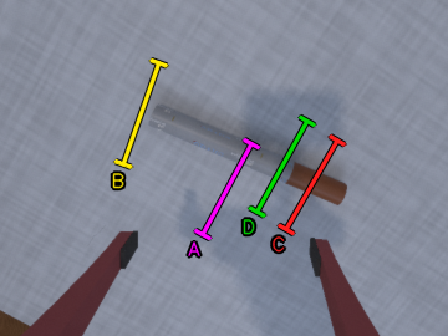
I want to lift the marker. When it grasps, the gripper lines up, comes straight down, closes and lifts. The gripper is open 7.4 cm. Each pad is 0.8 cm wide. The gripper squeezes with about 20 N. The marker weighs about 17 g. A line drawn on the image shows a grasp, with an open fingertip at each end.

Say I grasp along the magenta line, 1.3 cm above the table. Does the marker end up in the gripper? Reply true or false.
false
